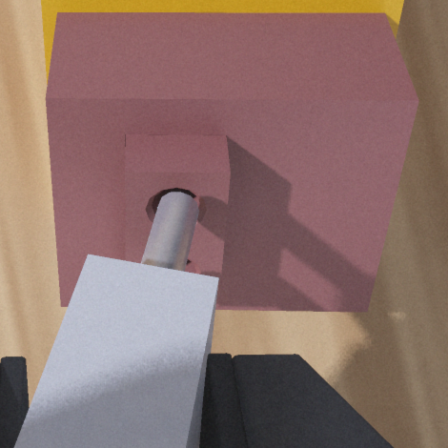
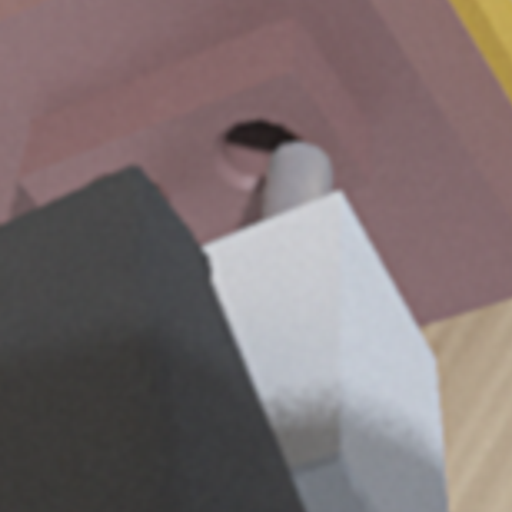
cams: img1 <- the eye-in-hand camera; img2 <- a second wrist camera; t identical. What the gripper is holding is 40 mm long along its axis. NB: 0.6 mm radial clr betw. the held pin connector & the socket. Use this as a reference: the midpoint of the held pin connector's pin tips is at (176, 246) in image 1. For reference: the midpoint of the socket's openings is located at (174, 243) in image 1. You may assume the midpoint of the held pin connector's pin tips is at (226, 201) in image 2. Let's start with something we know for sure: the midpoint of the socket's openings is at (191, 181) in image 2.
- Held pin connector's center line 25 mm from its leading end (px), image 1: (131, 414)
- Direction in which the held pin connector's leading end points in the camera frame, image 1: [0.24, -0.51, 0.83]
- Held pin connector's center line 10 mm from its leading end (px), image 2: (216, 279)
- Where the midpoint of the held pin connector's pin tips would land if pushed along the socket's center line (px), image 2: (229, 167)
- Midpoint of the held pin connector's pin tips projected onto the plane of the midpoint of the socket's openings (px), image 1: (175, 224)
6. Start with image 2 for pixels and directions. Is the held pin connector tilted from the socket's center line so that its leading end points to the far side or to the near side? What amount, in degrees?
Far side, 13.1°
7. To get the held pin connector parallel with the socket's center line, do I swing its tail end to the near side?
No
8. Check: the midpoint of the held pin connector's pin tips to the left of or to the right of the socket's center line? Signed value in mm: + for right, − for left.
2.8
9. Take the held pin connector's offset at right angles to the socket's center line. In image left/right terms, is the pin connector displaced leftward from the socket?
No
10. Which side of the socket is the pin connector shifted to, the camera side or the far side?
The camera side, 1.9 mm.
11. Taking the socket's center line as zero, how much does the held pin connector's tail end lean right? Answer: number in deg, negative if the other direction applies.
-1.5
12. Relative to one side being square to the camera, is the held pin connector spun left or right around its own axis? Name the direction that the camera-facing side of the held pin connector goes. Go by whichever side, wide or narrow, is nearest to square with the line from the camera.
Left
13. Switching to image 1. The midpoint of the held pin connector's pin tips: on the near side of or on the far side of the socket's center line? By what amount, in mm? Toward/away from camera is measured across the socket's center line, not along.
Near side, 3.4 mm
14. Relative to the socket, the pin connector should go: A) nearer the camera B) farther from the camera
B
